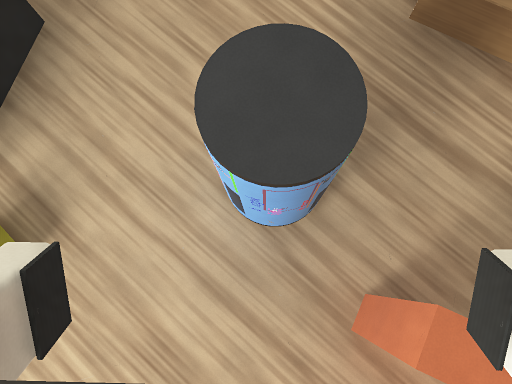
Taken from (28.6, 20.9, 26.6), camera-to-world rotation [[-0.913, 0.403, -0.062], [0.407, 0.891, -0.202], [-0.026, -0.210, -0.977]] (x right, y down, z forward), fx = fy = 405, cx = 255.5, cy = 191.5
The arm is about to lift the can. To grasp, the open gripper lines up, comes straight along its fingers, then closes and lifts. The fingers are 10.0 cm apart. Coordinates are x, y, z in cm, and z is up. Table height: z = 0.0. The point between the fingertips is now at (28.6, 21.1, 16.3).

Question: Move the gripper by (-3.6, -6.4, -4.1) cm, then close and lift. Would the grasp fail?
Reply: No

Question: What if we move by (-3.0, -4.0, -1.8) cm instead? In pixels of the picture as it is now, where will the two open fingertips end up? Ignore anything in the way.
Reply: (143, 125) and (462, 128)

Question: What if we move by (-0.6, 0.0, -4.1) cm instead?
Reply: (139, 274) and (428, 279)
